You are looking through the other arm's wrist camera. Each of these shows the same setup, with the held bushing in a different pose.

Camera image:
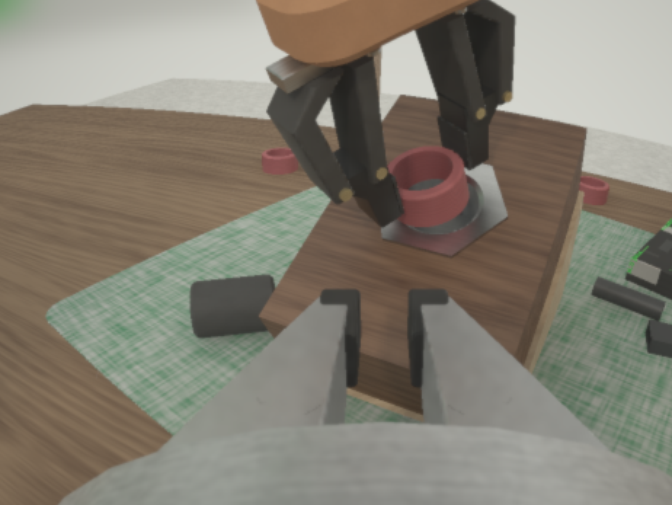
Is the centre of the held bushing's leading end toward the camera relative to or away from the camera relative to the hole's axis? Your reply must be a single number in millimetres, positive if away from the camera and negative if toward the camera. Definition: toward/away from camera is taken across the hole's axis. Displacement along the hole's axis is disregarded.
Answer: -1.2
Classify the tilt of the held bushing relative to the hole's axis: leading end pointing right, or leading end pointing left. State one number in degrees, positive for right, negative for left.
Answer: 4
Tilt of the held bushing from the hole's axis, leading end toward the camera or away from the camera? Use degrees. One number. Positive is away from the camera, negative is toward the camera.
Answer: -6
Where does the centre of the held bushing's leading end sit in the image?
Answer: [429, 198]
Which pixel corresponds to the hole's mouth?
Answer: [439, 200]

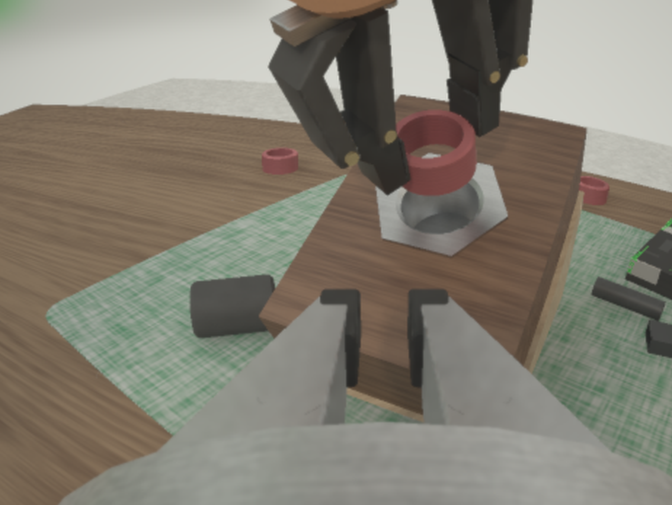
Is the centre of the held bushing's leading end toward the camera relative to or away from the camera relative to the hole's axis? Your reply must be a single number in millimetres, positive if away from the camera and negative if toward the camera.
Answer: 0.1
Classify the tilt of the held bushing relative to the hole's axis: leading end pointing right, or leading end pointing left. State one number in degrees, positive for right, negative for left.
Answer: 0
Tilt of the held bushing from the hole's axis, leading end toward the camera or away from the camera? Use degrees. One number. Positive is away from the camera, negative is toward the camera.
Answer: 0
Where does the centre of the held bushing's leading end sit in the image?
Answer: [434, 165]
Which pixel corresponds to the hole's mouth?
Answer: [439, 200]

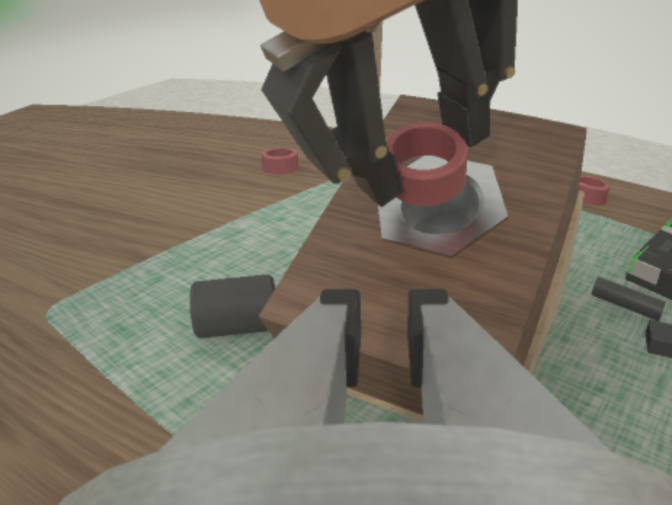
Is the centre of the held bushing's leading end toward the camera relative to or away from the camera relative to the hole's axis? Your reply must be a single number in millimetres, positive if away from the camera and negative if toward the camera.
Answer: 2.5
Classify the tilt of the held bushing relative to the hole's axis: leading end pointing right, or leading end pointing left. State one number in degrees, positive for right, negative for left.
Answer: -5
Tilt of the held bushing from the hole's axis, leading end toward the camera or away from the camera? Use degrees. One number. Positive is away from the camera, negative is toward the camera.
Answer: 0
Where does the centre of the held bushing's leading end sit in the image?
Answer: [425, 176]
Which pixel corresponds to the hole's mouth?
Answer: [439, 200]

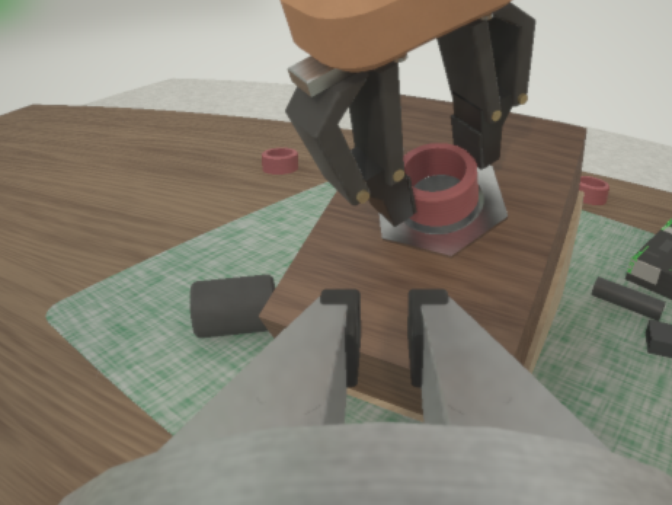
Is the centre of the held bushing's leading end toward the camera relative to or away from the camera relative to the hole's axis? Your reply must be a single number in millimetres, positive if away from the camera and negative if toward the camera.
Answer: 0.0
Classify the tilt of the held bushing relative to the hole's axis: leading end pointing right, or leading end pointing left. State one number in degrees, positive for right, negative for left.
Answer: 0
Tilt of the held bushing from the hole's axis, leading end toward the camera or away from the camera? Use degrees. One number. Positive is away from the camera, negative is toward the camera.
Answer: 0
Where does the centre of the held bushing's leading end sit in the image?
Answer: [438, 195]
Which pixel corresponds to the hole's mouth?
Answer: [439, 200]
